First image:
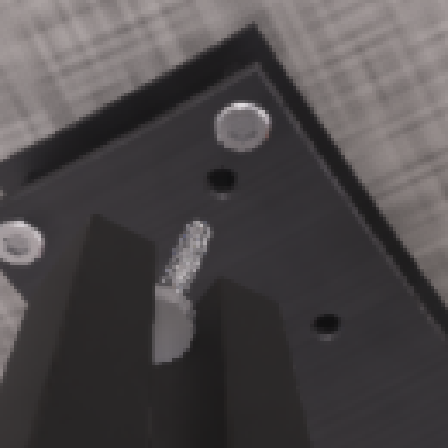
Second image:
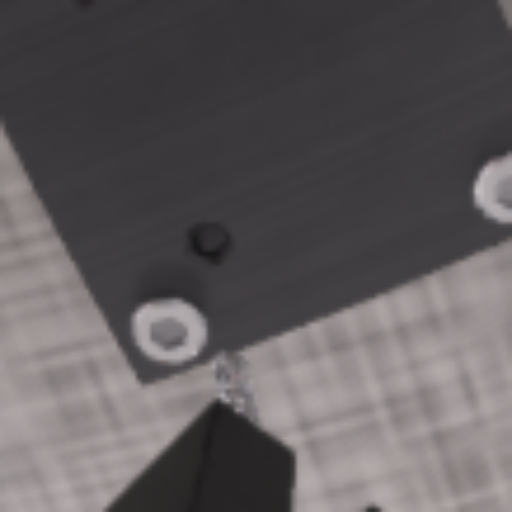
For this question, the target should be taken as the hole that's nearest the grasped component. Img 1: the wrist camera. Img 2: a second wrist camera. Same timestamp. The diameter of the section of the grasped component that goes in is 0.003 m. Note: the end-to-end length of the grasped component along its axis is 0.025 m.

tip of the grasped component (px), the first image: (198, 232)
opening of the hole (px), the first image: (222, 183)
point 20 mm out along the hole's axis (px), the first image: (220, 261)
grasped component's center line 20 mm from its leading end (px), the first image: (164, 306)
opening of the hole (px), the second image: (207, 244)
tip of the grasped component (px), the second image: (230, 363)
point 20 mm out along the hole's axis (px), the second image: (201, 351)
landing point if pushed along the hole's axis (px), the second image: (231, 270)
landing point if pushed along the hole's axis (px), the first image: (202, 167)

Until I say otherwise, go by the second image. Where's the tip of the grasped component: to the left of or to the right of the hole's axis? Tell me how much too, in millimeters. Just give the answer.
right, 2.3 mm

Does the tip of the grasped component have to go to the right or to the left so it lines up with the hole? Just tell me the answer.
left

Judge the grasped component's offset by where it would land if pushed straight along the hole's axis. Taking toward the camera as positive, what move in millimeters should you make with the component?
2.5 mm
